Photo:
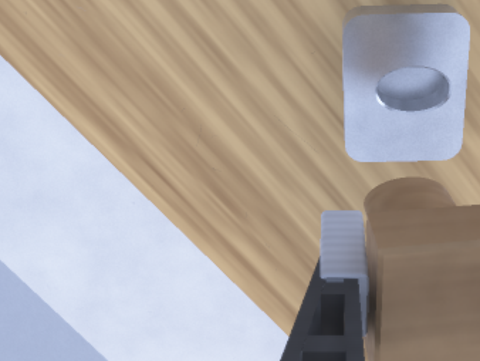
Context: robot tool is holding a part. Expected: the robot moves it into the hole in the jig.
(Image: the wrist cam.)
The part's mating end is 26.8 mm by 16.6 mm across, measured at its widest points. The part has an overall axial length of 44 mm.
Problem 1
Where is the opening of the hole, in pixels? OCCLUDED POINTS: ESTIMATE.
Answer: x=413, y=90
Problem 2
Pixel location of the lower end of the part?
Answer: x=405, y=198
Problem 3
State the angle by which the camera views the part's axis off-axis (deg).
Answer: 38°
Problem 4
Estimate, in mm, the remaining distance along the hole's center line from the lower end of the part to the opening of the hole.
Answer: 54.0 mm
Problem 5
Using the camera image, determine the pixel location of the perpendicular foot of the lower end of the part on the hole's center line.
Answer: x=443, y=161
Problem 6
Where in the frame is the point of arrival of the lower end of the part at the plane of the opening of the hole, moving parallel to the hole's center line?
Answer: x=385, y=119
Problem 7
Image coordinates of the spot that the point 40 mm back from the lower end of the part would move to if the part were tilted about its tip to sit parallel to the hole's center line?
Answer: x=431, y=304
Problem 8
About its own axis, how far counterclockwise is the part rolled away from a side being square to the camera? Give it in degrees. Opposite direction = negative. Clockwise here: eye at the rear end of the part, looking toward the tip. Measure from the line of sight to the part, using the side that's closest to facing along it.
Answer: -24
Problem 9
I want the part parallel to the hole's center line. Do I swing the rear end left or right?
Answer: left
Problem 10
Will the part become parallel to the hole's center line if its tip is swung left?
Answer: no
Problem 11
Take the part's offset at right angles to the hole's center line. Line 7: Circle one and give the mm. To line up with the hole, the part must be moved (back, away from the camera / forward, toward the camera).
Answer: Forward, toward the camera, 8.8 mm
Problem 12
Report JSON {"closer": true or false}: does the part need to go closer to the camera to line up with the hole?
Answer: {"closer": true}
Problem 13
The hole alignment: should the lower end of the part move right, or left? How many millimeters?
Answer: right, 14.6 mm
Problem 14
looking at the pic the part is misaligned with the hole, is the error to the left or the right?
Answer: to the left
